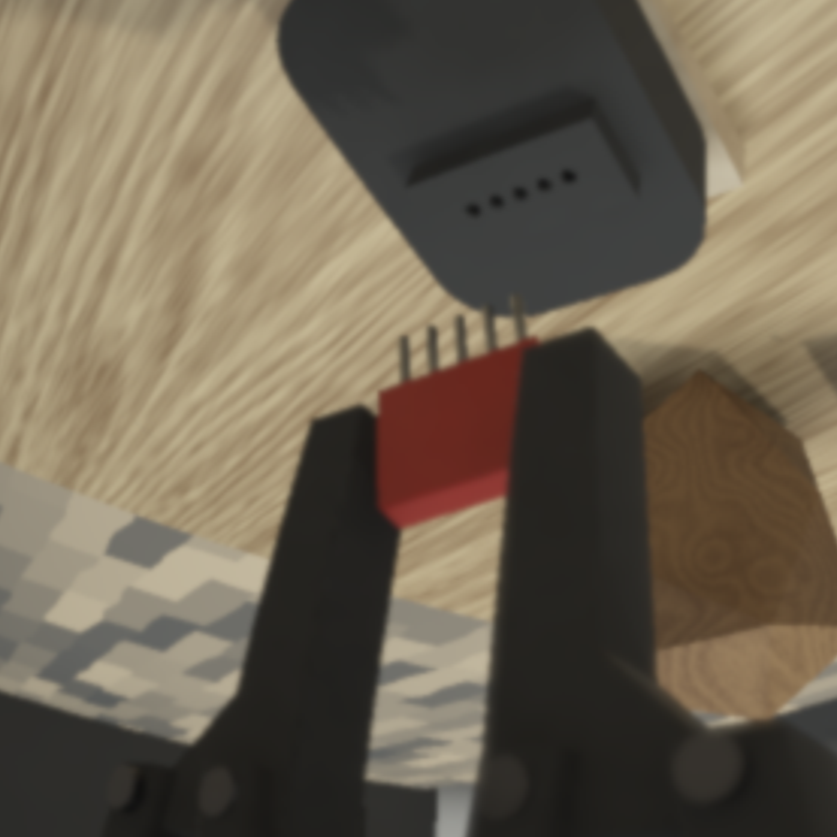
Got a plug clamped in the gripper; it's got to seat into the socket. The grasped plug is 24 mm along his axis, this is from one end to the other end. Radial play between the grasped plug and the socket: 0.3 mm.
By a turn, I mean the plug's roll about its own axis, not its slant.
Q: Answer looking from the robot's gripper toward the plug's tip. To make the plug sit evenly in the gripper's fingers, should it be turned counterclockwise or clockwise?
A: Counterclockwise
